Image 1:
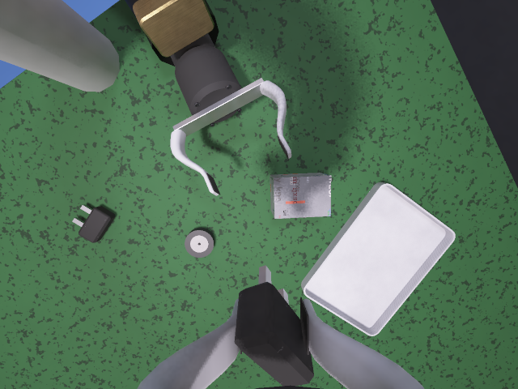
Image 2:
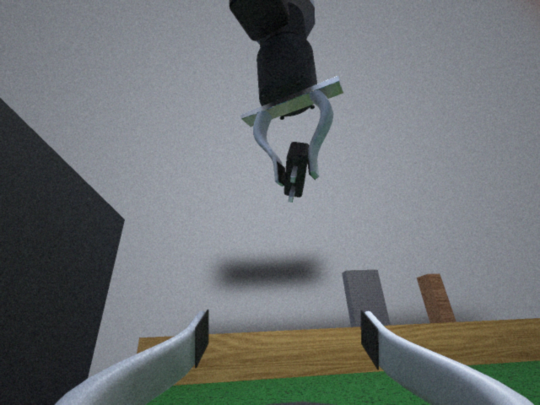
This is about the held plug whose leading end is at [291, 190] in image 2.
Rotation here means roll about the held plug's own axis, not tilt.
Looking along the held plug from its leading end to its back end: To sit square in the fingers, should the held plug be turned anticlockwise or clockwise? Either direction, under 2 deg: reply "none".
Anticlockwise
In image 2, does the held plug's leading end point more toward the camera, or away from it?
Toward
